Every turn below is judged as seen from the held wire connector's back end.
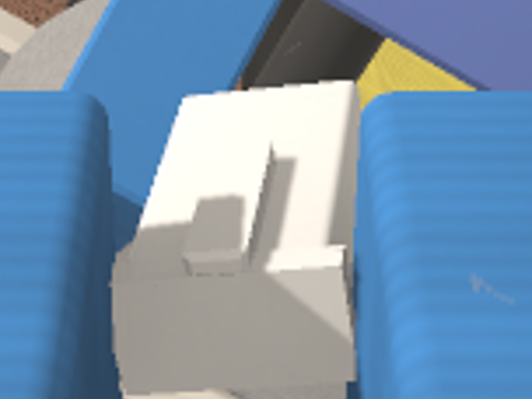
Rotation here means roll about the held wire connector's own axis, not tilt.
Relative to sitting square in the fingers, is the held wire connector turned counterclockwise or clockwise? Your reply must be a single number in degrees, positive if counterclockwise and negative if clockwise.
10
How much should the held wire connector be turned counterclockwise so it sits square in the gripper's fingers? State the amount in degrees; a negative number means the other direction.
-10
